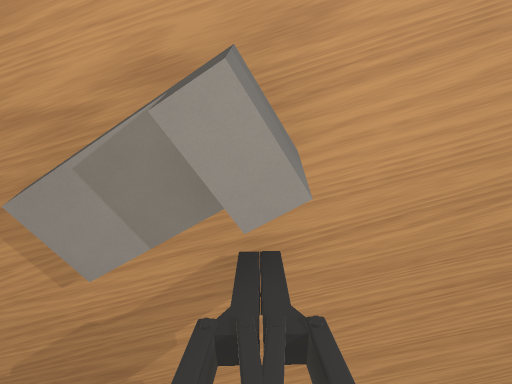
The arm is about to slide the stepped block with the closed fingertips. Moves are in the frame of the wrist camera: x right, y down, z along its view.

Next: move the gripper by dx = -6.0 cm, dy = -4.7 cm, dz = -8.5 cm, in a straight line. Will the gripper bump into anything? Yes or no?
No

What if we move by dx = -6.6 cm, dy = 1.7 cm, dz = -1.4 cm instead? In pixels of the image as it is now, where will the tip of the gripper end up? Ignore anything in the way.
(119, 307)

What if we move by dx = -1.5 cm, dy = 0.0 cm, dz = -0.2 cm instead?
(231, 266)

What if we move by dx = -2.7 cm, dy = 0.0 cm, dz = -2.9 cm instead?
(197, 280)
